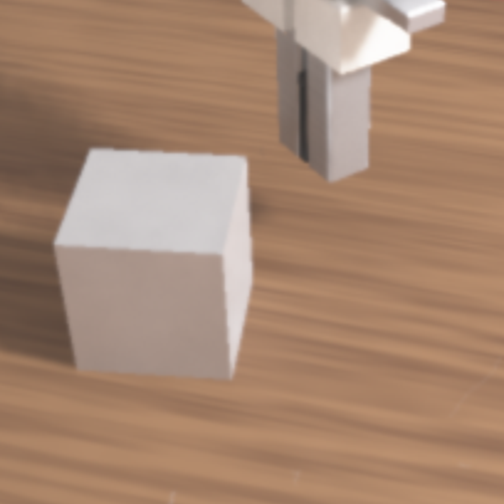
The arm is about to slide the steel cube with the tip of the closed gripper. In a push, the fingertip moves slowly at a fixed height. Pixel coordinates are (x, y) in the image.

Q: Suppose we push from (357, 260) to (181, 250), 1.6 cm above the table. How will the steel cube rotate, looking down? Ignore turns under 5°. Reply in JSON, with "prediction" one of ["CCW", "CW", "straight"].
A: {"prediction": "CCW"}
